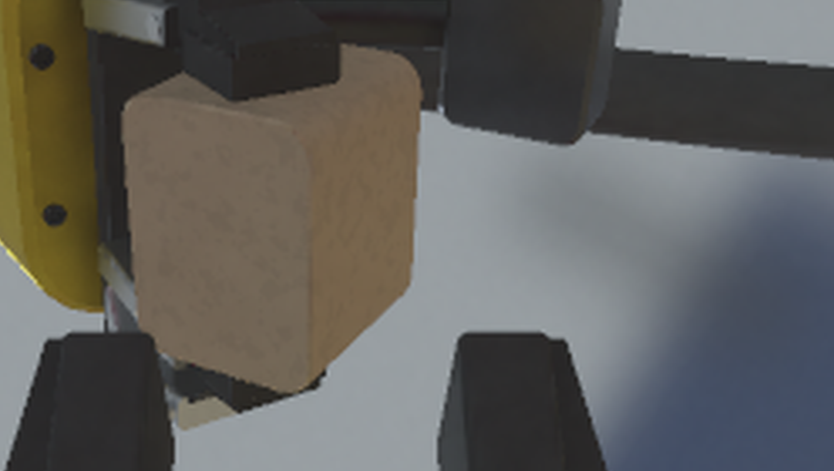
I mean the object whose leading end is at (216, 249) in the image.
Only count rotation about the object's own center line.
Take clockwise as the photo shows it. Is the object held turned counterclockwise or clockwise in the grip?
Counterclockwise
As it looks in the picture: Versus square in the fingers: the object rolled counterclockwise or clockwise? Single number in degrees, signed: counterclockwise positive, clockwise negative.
+2
